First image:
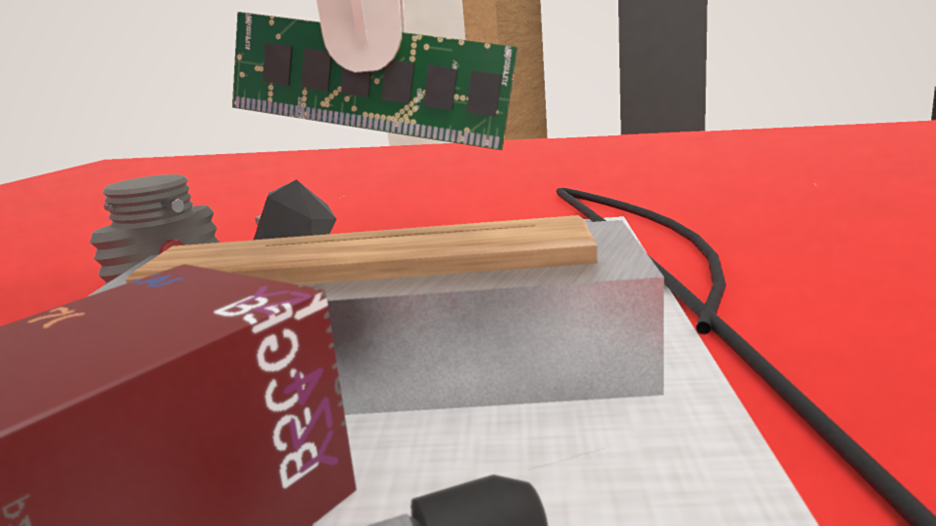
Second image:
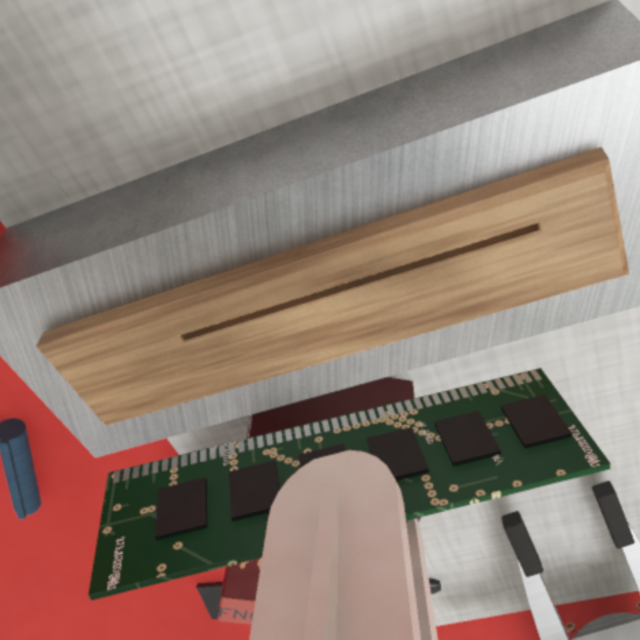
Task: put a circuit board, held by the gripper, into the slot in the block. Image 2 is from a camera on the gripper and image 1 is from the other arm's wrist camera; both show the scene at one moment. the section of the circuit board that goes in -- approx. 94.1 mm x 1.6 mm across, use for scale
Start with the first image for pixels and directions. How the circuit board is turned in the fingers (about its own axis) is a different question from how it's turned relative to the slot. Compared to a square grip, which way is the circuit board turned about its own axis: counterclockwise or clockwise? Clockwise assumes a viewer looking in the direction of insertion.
Clockwise
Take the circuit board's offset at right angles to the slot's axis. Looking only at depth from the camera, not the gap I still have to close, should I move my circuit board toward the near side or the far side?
Toward the far side.
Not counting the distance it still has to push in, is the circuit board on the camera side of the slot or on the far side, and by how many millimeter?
On the camera side, 4.0 mm.
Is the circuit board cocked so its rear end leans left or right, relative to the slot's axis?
Right
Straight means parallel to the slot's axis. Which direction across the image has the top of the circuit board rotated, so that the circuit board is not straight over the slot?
Right
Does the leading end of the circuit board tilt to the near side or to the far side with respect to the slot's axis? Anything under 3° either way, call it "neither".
neither
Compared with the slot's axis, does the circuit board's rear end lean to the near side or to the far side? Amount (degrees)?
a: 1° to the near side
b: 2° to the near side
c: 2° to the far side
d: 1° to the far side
c
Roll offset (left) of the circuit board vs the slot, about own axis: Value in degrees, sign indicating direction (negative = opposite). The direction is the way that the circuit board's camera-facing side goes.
13
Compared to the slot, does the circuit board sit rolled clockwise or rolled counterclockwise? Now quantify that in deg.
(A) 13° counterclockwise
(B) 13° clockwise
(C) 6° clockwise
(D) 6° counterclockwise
B
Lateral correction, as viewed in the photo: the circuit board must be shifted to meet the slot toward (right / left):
Right
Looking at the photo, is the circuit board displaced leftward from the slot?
Yes
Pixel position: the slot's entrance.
(397, 235)
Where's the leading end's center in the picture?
(361, 128)
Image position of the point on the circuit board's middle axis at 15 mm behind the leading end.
(366, 81)
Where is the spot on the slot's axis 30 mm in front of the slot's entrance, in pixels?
(387, 149)
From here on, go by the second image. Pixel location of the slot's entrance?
(349, 286)
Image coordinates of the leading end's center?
(329, 421)
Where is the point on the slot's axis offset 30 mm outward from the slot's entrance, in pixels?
(349, 369)
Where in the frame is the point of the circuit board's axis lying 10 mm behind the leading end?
(337, 452)
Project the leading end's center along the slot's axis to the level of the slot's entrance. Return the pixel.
(332, 309)
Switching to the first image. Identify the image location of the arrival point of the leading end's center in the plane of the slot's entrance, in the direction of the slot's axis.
(376, 240)
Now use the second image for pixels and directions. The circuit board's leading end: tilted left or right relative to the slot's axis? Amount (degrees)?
Left, 10°
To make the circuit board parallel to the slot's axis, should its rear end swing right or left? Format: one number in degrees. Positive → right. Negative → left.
-10
